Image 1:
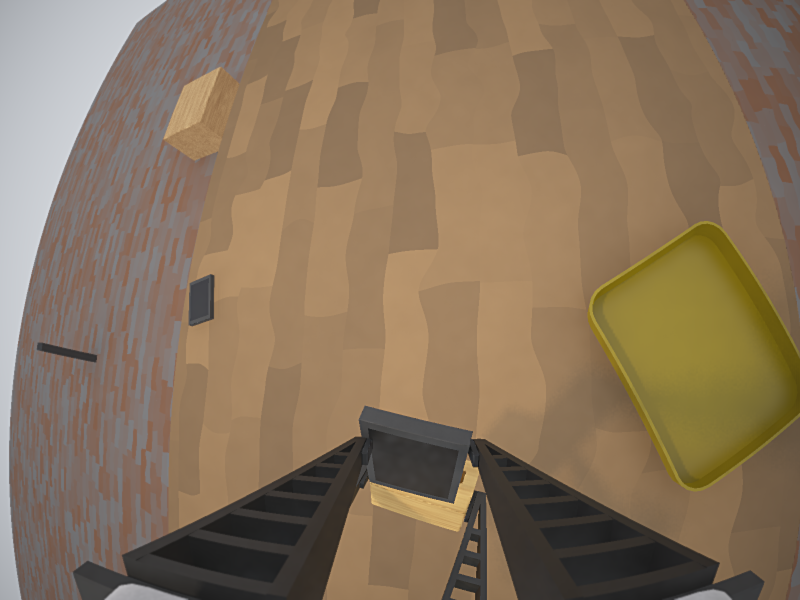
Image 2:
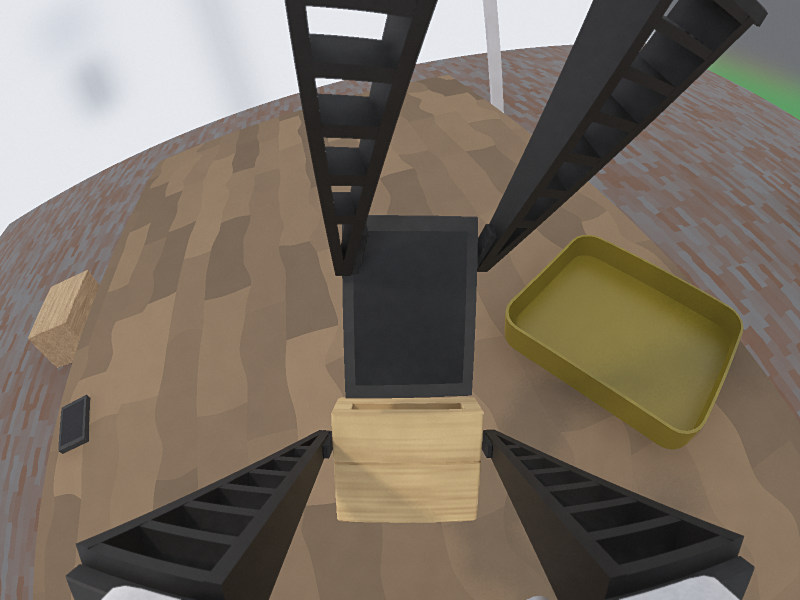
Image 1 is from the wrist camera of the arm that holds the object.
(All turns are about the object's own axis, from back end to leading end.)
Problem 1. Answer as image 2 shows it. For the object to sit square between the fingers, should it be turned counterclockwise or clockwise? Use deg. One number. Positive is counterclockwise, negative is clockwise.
15
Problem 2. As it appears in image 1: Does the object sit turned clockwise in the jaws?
yes
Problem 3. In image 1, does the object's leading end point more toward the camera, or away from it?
away
